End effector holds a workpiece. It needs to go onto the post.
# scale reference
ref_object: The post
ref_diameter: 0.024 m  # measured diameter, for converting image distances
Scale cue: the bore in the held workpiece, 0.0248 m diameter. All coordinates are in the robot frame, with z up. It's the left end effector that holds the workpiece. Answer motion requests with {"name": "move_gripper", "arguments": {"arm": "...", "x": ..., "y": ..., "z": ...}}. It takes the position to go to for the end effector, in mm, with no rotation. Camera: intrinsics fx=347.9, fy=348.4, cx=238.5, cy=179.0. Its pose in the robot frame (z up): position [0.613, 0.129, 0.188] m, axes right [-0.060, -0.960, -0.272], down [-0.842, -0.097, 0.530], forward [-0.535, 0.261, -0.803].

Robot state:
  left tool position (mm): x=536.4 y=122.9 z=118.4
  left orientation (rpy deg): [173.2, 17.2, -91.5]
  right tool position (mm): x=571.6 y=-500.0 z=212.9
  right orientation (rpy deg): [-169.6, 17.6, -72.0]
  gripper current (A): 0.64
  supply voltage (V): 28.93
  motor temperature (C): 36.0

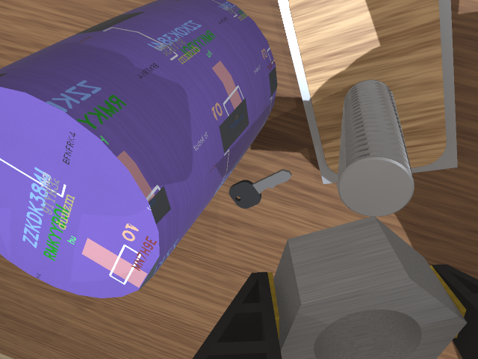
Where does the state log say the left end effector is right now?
x=536.4 y=122.9 z=118.4
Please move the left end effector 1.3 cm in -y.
{"name": "move_gripper", "arguments": {"arm": "left", "x": 536.4, "y": 109.9, "z": 118.4}}
